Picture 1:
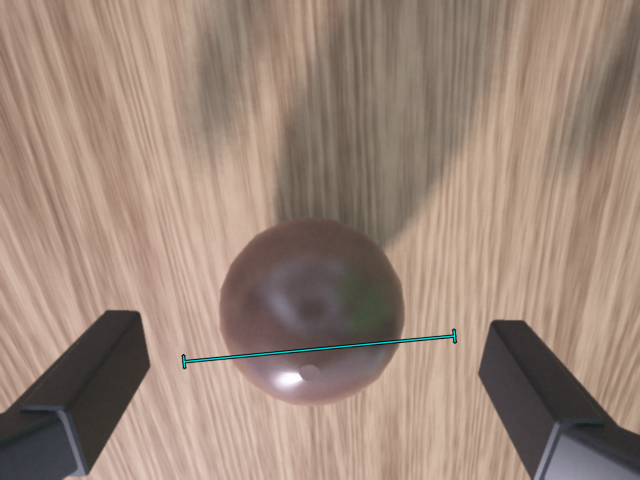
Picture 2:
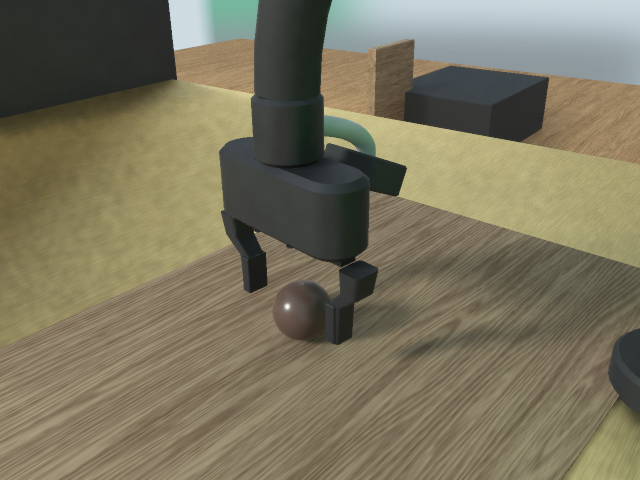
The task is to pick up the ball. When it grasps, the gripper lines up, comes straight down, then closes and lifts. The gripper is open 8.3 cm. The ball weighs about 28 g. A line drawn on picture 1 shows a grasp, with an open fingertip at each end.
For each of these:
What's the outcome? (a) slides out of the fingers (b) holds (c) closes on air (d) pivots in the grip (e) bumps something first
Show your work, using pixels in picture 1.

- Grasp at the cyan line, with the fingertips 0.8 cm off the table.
Open fingertips: (184, 361) and (454, 336)
Way in: clear.
The fingers overlap it by 2.8 cm from their tips.
They meet a corner or a slope.
That's too steep for friction to hold.
Answer: a
